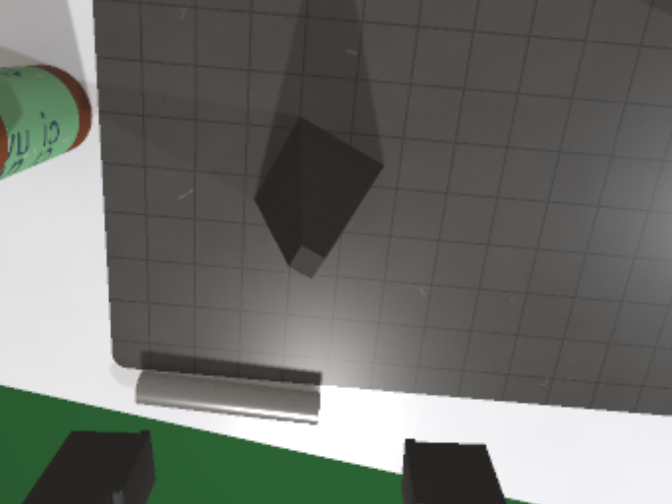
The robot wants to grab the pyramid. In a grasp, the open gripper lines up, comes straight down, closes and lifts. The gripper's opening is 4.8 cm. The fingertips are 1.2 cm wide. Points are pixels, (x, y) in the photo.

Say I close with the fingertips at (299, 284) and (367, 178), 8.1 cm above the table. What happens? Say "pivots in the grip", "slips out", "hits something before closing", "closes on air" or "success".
success
